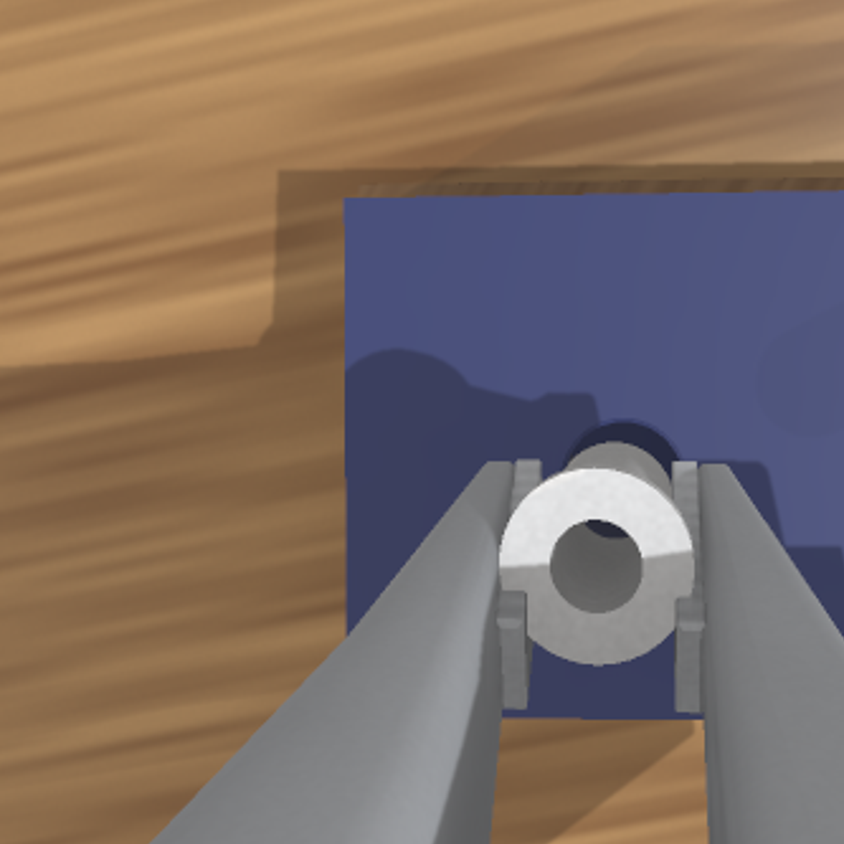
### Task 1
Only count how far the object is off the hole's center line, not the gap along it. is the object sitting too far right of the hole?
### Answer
no

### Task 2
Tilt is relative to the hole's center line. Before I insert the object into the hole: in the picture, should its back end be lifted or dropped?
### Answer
Lifted

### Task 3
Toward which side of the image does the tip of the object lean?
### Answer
Right
